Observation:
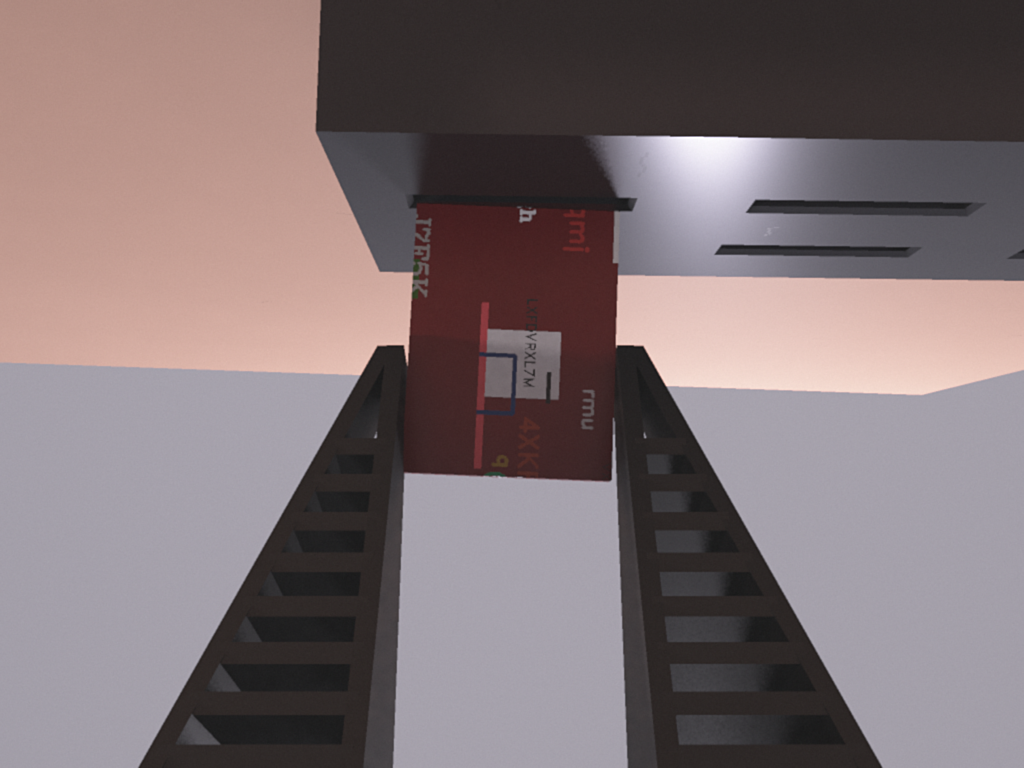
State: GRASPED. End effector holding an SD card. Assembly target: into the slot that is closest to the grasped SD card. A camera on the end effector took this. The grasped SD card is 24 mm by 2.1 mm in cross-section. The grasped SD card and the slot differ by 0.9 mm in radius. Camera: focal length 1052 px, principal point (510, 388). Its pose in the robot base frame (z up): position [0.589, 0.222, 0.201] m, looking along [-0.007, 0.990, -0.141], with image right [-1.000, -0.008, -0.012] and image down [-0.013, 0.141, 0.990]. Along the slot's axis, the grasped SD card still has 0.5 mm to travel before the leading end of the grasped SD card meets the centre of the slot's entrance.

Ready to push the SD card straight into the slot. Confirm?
Yes. It's lined up and straight, so guide it straight in.

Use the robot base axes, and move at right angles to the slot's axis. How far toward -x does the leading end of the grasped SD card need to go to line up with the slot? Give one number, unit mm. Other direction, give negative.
0

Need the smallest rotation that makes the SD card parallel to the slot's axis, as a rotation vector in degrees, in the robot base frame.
[0, -2, 0]

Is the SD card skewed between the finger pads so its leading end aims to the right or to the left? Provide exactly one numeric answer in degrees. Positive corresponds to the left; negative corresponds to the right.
-2

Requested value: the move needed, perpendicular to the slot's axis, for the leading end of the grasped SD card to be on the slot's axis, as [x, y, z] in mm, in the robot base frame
[-0.3, -0.5, 0.0]

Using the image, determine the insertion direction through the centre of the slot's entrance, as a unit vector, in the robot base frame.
[0.00, 0.00, -1.00]
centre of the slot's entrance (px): (521, 203)
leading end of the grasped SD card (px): (518, 208)
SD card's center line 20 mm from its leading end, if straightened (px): (516, 374)
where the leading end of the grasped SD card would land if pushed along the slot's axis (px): (518, 204)
